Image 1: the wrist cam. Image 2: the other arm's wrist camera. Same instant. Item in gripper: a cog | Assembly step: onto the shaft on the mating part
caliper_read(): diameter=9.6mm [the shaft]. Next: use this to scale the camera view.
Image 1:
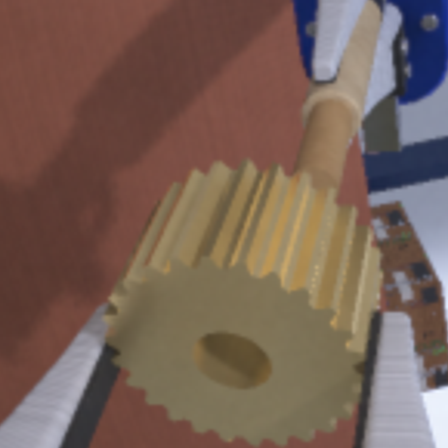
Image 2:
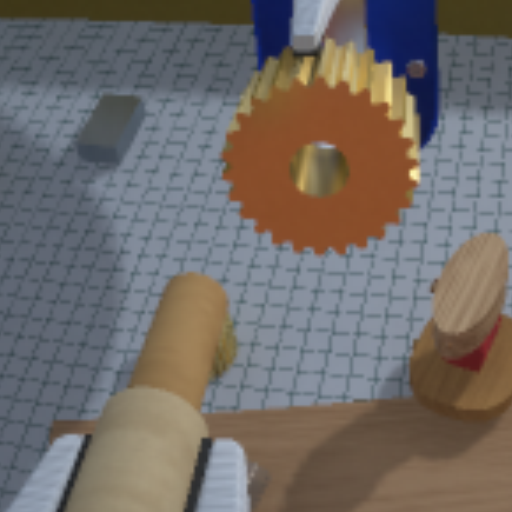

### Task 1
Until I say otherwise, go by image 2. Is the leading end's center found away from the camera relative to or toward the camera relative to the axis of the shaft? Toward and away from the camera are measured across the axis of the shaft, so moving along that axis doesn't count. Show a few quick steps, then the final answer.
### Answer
Image 2: leading end at x=319, y=170, shaft at x=195, y=300
Image 1: leading end at x=263, y=259, shaft at x=314, y=188
Let g be the gap along the axis, d the offset away from image 2's camera, and s the offset to the right in image 2
s ≈ 13.4 mm
In image 2 it looks 28.1 mm out along the axis: 0.61 g - 0.79 d + 0.06 s = 28.1
In image 1 it looks 11.8 mm out along the axis: 0.58 g + 0.51 d - 0.64 s = 11.8
Solving: g = 39.0 mm, d = -4.4 mm
=> Toward

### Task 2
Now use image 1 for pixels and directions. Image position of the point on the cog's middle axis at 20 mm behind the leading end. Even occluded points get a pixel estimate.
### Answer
x=232, y=359

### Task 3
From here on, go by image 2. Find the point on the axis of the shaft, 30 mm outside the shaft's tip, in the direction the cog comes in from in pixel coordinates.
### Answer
x=230, y=196

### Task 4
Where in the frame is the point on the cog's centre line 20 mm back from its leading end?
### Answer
x=328, y=124

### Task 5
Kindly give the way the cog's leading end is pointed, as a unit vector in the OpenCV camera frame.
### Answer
[0.02, 0.43, -0.90]

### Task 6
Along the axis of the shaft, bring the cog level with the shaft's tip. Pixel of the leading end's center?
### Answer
x=293, y=300

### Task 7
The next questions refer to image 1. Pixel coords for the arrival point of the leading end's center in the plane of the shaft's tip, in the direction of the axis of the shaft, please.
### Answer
x=302, y=123
